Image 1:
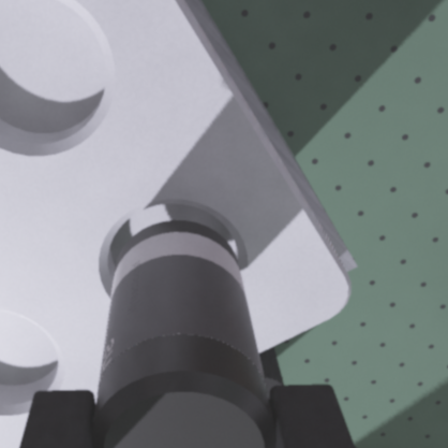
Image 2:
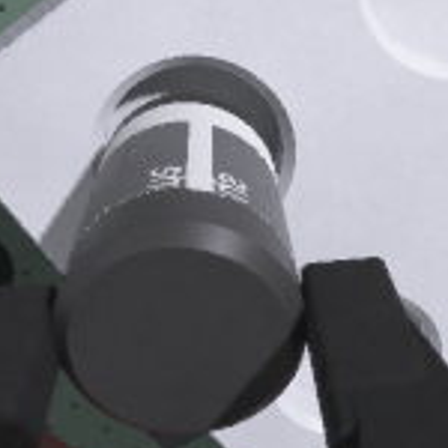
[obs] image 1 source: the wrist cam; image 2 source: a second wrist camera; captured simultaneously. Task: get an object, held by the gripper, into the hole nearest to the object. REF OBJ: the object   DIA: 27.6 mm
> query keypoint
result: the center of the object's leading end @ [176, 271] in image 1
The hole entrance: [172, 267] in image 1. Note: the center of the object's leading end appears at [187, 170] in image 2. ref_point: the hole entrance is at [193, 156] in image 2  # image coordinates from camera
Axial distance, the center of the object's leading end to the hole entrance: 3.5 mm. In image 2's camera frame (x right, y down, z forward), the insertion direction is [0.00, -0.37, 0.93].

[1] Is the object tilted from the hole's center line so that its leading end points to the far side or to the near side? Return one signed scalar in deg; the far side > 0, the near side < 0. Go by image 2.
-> 0
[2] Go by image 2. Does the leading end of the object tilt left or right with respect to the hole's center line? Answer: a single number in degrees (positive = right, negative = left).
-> 0
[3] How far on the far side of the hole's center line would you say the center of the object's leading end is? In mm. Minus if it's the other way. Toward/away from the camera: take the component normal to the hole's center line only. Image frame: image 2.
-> 1.3
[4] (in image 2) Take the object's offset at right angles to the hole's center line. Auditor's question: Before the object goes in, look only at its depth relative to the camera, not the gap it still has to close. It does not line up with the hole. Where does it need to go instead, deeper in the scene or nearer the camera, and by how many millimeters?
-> Nearer the camera, 1.3 mm
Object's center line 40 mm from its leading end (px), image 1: [181, 398]
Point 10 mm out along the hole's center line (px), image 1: [173, 291]
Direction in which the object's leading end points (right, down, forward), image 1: [0.04, -0.44, 0.90]
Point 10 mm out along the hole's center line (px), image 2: [192, 178]
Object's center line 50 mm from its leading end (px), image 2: [178, 339]
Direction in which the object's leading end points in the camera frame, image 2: [0.00, -0.37, 0.93]
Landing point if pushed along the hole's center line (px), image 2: [188, 163]
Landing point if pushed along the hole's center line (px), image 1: [176, 263]
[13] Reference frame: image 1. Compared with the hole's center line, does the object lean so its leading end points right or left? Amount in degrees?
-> 0°
